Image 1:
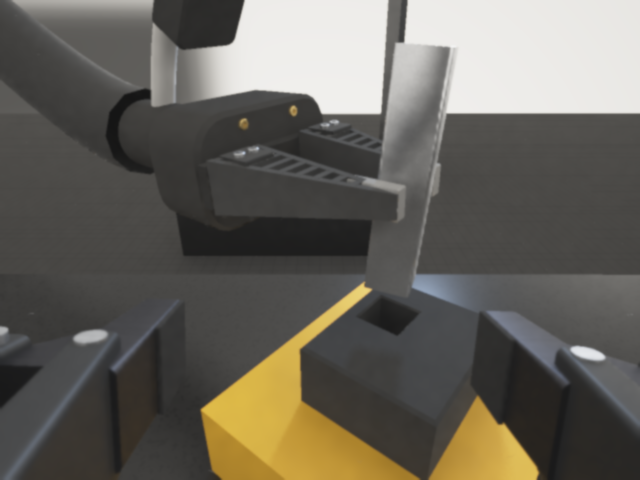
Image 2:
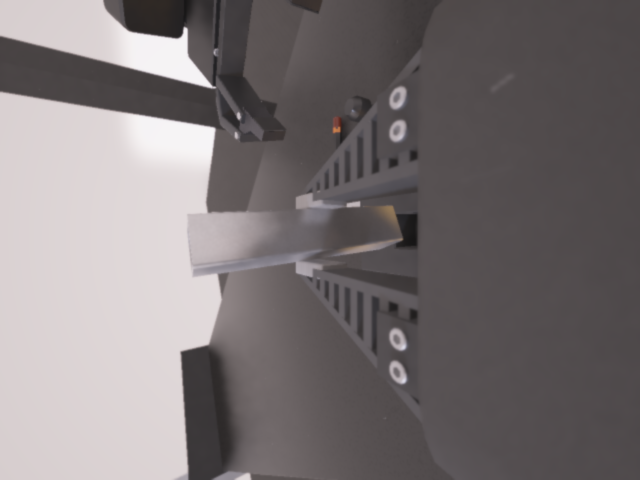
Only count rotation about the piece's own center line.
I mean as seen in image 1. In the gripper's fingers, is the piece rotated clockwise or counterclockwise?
counterclockwise
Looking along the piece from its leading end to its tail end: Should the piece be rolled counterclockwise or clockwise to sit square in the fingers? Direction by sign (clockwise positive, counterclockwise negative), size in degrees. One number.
-18
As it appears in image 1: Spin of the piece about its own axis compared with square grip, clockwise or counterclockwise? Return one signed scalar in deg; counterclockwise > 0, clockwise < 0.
18
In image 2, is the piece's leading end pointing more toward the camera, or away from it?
away
